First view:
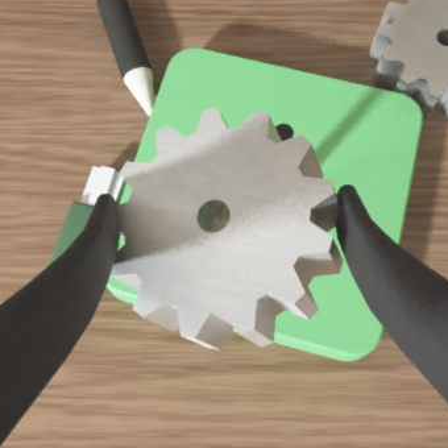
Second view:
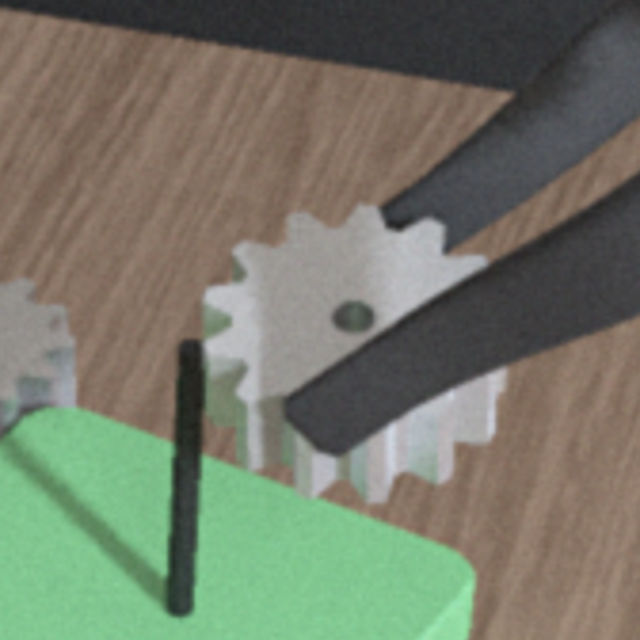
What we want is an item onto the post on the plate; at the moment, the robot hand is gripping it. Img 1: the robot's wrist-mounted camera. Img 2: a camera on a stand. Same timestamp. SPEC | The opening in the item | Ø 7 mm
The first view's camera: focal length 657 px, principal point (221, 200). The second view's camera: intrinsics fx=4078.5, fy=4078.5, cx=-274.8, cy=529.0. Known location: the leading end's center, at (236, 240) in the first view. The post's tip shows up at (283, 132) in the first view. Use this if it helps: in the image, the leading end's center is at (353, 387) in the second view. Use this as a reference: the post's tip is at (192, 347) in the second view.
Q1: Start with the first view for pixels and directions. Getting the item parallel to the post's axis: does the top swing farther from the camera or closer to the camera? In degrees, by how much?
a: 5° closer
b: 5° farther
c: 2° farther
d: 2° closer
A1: c
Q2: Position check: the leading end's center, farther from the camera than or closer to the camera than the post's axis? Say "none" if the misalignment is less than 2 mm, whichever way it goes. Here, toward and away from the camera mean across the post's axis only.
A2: closer
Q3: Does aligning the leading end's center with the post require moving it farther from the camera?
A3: yes
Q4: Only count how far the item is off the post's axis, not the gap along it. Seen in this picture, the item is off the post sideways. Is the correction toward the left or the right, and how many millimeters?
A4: Toward the right, 8.6 mm
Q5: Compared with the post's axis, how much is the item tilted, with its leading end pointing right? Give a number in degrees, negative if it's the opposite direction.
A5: 15
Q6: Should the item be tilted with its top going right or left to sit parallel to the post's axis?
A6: right
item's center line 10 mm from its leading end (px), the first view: (223, 227)
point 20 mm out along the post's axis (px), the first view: (289, 91)
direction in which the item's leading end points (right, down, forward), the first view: [0.28, 0.33, 0.90]
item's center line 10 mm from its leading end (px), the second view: (353, 347)
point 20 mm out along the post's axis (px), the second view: (197, 248)
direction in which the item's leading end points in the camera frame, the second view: [0.12, 0.61, 0.78]
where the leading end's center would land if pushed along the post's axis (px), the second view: (350, 419)
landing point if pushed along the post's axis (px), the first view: (236, 248)
